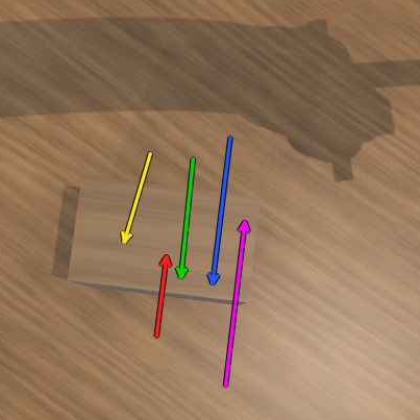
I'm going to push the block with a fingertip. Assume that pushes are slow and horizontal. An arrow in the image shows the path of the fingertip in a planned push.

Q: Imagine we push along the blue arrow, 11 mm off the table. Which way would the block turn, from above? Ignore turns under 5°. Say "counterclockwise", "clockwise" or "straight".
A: clockwise

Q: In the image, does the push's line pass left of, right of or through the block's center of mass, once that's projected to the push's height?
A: Right of it

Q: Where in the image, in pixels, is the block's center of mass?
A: (166, 246)

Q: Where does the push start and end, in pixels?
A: From (230, 137) to (212, 283)
